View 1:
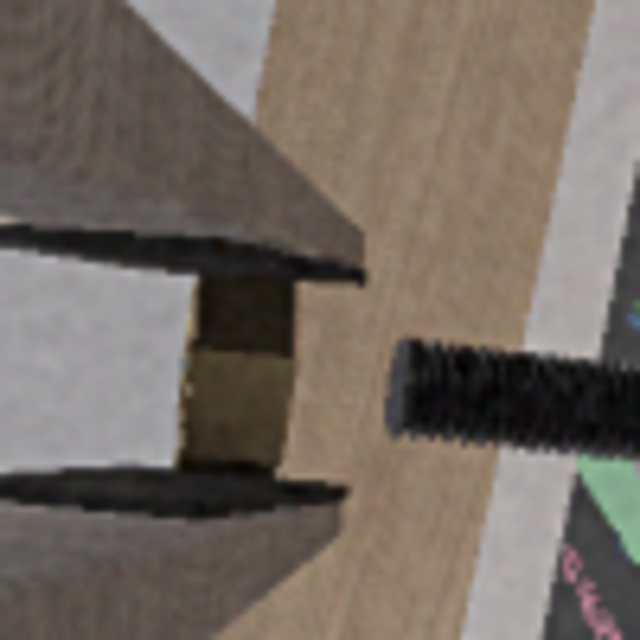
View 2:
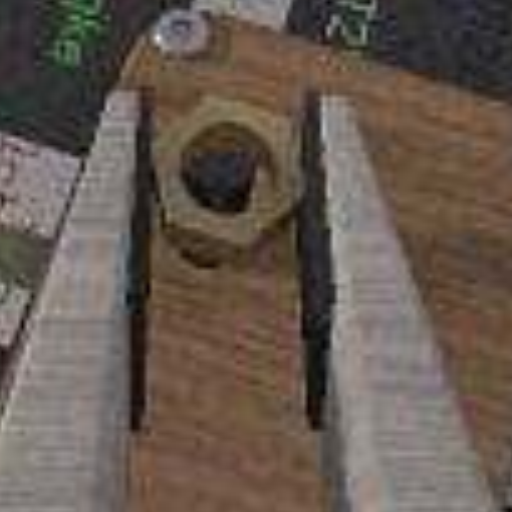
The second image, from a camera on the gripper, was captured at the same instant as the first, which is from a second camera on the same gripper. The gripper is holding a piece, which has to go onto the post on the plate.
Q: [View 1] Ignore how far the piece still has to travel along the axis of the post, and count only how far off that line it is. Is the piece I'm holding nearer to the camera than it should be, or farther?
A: It's nearer than it should be.

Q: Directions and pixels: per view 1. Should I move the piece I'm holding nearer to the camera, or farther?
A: I should move it farther.
